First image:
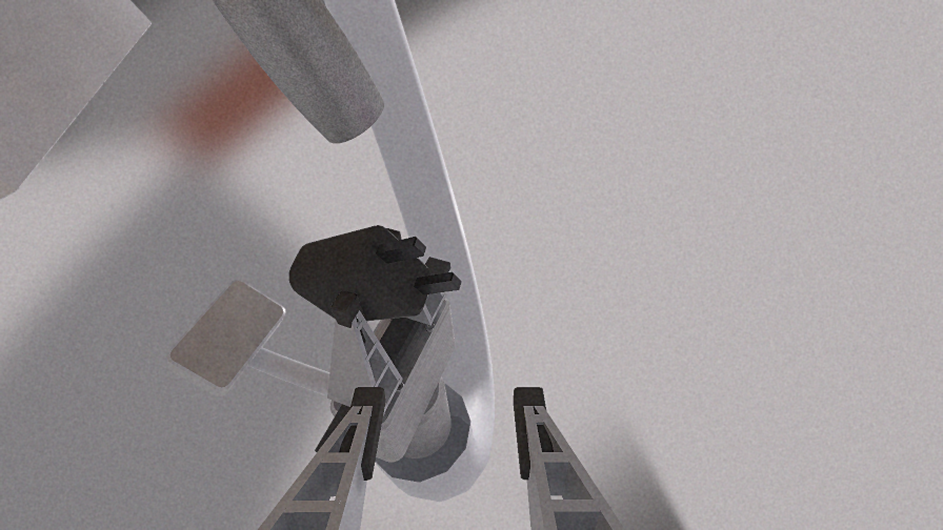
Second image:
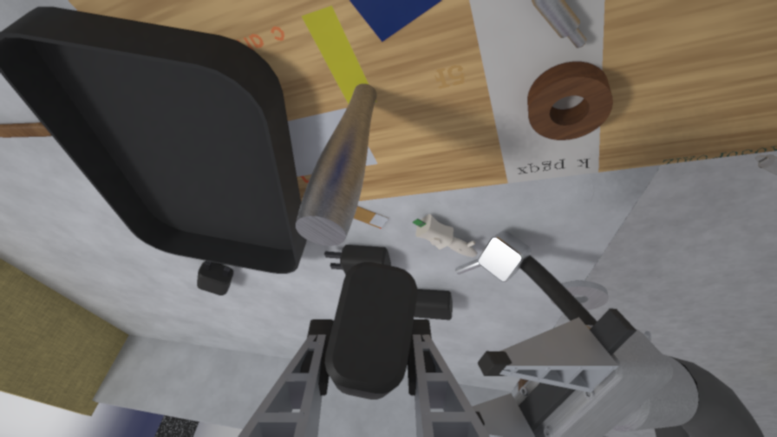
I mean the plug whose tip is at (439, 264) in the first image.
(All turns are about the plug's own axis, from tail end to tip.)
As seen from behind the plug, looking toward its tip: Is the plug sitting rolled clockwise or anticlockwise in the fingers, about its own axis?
Clockwise
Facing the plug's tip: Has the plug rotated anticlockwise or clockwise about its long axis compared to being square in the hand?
Anticlockwise
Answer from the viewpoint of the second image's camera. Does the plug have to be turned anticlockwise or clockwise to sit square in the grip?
Anticlockwise
